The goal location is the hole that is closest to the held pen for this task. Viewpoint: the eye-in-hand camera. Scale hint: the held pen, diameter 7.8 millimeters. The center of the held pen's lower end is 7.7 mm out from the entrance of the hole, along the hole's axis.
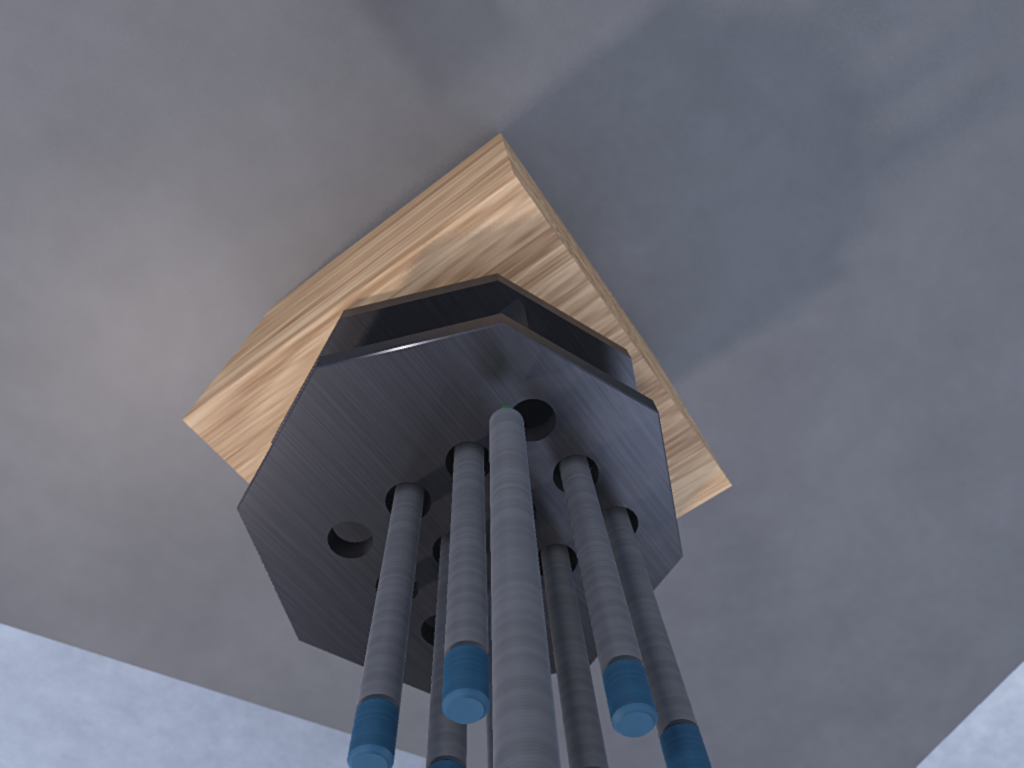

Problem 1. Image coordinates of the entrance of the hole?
(532, 420)
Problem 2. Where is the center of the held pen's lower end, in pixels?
(505, 405)
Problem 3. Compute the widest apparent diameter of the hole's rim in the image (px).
48 px
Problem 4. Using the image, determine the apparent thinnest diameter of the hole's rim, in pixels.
42 px
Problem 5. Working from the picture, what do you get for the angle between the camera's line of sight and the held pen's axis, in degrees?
25 deg
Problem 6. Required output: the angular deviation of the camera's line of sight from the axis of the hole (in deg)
27 deg
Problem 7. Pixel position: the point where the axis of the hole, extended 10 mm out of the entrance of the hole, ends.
(535, 439)
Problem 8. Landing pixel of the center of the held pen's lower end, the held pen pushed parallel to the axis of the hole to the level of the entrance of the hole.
(504, 392)
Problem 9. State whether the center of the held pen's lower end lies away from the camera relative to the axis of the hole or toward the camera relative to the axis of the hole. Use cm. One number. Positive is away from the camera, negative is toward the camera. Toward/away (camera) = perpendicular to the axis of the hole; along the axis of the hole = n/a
-0.88
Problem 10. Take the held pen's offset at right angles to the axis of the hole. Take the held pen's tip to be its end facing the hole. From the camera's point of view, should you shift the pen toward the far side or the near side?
The far side
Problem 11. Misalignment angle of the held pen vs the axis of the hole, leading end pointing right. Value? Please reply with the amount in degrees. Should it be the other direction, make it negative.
1
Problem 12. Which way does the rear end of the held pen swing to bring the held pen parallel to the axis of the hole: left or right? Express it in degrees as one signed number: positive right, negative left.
1
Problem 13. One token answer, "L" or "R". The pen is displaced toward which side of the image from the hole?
L
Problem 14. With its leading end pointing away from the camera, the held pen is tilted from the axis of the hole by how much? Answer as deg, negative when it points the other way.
1
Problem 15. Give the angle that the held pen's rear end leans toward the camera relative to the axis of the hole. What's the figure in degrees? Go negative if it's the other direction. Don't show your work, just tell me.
1
